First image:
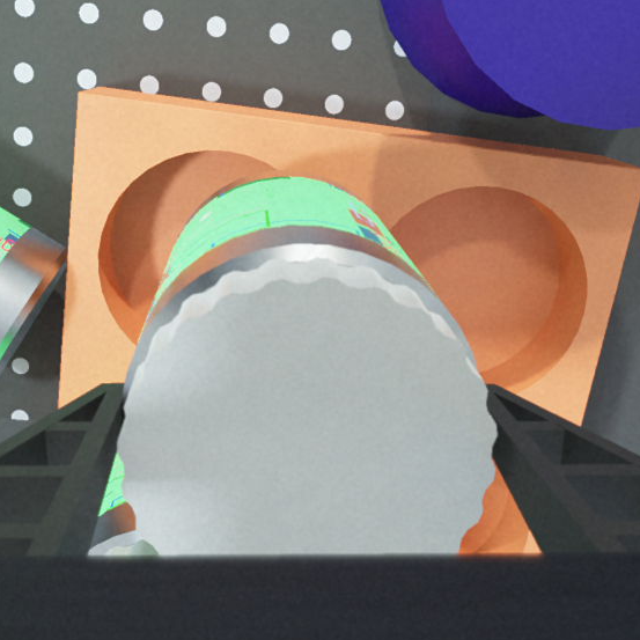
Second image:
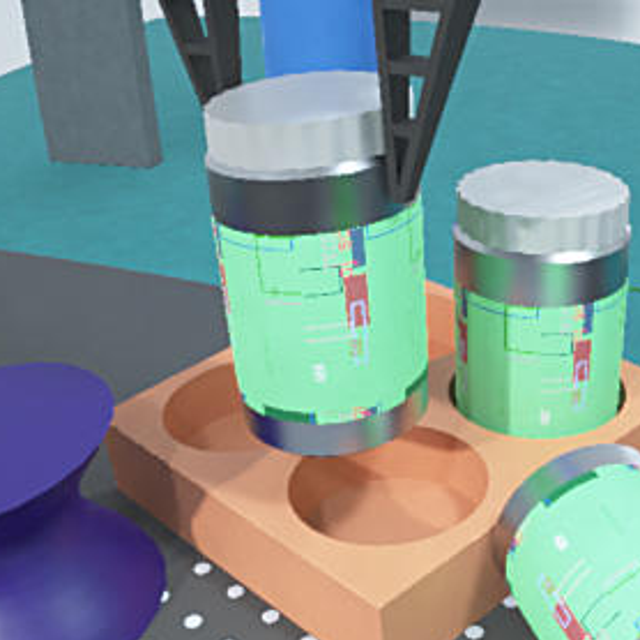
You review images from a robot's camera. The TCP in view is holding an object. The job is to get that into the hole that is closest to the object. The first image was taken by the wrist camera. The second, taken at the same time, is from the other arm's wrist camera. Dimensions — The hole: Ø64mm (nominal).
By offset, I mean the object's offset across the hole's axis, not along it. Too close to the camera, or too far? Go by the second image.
Too far.
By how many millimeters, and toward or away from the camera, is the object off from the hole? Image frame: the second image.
11.7 mm away from the camera.
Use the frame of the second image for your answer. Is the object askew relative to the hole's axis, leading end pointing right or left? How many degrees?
0 degrees
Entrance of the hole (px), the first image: [214, 267]
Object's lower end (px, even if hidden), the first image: [283, 284]
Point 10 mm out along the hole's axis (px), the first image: [213, 276]
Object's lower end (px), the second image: [336, 407]
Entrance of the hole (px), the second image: [387, 480]
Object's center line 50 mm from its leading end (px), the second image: [321, 261]
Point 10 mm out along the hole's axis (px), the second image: [385, 454]
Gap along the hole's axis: 21.4 mm
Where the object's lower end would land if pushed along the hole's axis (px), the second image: [342, 463]
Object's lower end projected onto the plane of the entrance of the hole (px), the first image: [280, 264]
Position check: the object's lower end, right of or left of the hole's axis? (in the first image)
Right
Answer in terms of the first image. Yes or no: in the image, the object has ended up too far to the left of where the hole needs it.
No
